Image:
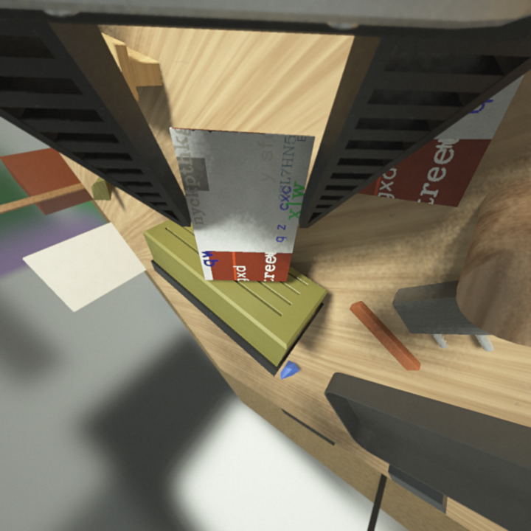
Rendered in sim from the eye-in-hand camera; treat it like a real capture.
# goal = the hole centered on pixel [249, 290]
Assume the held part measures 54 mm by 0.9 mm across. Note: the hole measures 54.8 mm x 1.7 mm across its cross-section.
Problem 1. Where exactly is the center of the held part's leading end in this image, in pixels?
(246, 280)
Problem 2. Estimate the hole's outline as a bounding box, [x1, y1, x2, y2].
[220, 268, 281, 315]
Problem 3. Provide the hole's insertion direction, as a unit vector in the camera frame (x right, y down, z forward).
[-0.13, 0.65, 0.75]
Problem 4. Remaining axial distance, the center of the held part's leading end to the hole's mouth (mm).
6 mm
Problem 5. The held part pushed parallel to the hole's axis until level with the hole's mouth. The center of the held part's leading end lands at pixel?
(245, 285)
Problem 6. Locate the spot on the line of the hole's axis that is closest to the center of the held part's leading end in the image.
(249, 285)
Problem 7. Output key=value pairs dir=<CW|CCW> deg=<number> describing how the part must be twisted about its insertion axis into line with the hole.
dir=CW deg=39
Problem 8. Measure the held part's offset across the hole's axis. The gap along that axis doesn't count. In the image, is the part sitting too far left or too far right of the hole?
Left
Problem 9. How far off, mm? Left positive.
3 mm
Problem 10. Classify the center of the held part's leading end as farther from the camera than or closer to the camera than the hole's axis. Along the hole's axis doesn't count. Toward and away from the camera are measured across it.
Farther
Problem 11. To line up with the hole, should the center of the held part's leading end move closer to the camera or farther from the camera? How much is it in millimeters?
Closer, 4 mm
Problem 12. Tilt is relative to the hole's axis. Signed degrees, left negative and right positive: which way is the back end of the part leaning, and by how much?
-4°
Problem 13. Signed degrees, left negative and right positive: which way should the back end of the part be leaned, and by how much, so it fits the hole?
+4°
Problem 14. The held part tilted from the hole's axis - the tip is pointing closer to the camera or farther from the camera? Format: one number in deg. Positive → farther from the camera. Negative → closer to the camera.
-3
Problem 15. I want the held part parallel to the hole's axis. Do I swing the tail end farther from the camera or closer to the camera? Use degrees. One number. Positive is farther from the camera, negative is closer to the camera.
-3
